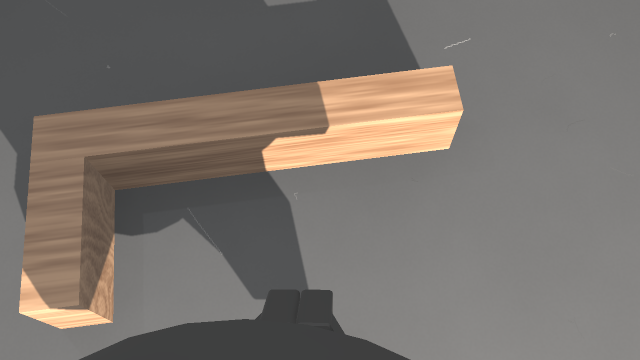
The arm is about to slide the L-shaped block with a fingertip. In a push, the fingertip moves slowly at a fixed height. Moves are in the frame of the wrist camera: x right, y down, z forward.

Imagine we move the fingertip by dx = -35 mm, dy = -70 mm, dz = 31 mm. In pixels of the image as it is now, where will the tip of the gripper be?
(186, 63)

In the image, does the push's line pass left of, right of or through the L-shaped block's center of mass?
Right of it

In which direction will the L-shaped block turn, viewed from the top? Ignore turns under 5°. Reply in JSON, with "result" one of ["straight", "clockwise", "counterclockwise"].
{"result": "counterclockwise"}
